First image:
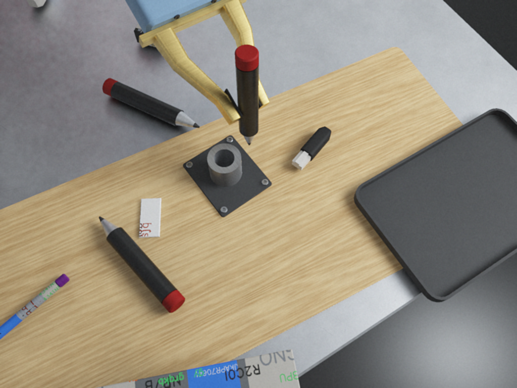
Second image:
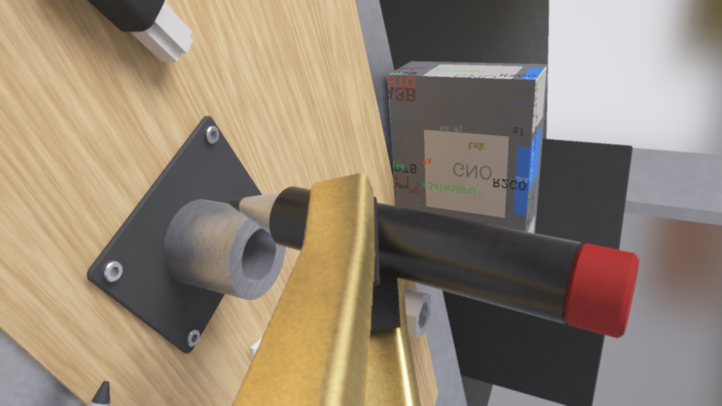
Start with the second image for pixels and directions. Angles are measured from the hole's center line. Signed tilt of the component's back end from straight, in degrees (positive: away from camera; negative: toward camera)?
-4.6°
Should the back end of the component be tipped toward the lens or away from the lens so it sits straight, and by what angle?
Away from the lens, 4.6°
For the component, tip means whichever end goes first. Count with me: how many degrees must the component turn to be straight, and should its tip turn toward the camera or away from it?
4.6 degrees, toward the camera.
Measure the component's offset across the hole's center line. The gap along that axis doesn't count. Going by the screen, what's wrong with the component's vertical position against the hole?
It's high
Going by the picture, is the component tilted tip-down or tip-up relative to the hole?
tip-up
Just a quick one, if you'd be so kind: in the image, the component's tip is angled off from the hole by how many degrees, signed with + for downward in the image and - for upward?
-2.7°
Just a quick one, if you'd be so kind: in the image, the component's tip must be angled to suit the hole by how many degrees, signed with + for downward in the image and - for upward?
+2.7°
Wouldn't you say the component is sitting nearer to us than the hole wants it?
Yes
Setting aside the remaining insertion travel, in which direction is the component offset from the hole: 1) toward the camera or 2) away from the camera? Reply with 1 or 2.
1
